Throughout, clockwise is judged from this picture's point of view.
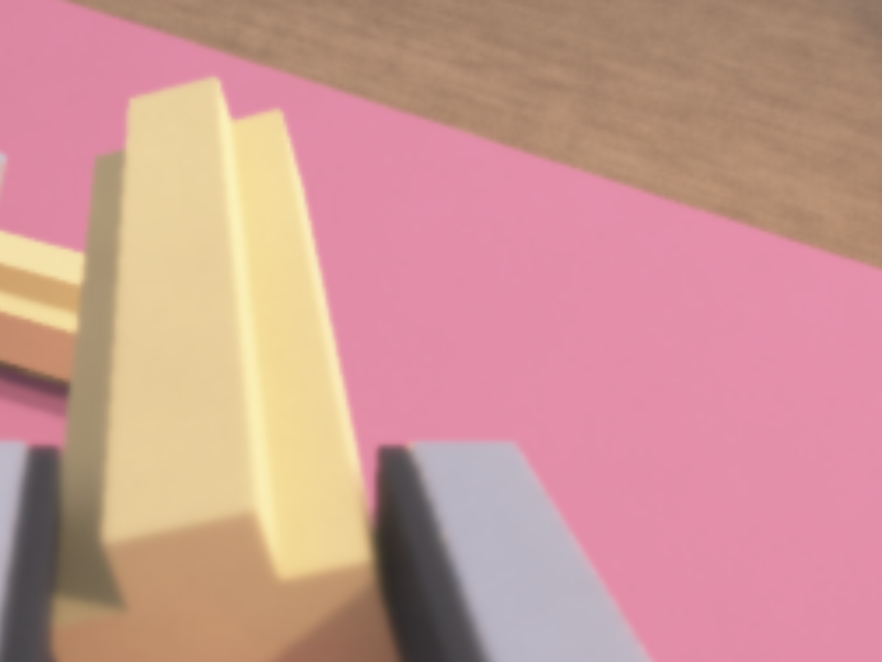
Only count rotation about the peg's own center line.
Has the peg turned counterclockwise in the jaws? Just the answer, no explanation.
Yes
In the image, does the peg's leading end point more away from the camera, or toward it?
Away
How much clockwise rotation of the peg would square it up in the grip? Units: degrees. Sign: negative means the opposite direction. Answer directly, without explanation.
16.2
